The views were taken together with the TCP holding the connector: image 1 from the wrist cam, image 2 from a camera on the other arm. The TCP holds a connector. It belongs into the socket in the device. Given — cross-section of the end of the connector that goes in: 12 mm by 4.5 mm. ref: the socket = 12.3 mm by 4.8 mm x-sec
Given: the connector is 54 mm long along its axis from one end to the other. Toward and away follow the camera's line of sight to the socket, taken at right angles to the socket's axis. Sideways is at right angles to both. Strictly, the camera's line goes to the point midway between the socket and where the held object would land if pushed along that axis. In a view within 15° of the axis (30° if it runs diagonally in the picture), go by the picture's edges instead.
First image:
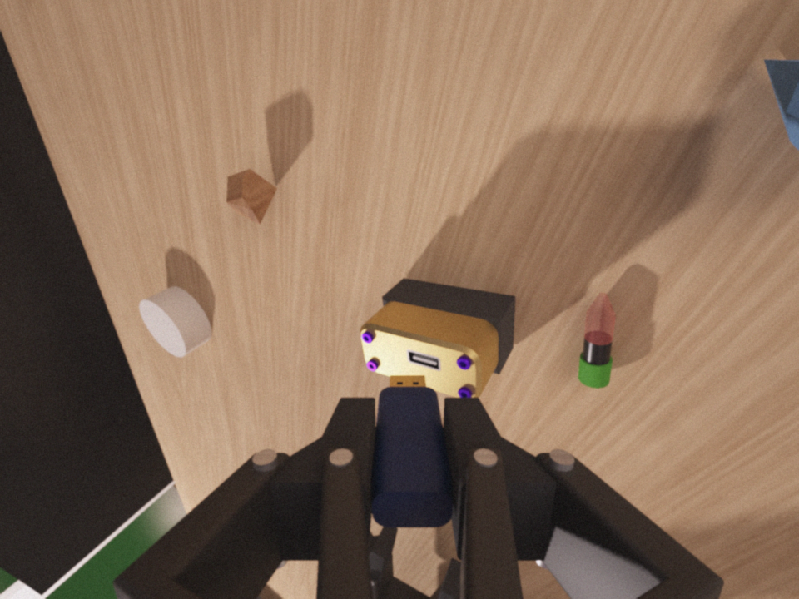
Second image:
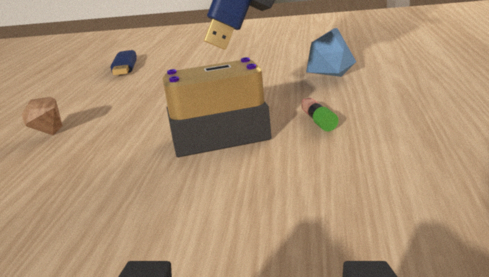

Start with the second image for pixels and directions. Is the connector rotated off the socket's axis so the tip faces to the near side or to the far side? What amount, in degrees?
18° to the near side

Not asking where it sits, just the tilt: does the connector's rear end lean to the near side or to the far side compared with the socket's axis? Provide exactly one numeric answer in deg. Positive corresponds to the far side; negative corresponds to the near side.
18

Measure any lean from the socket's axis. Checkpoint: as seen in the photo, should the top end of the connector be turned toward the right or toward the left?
left

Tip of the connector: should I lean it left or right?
Right.

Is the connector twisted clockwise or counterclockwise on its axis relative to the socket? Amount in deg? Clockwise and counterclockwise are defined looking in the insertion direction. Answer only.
3° clockwise
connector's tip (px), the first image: (407, 380)
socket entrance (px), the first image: (423, 360)
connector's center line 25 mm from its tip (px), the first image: (409, 425)
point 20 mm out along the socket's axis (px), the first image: (395, 395)
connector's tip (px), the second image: (214, 45)
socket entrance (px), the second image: (217, 67)
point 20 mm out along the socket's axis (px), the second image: (212, 30)
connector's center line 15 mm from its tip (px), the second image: (225, 18)
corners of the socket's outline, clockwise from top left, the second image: (205, 68), (228, 64), (229, 67), (206, 71)
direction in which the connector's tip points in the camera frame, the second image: [-0.37, 0.92, 0.09]
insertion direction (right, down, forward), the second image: [0.10, 0.90, 0.42]
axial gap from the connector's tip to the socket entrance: 12.1 mm
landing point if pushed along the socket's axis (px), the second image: (217, 67)
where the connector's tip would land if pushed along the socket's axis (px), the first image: (423, 360)
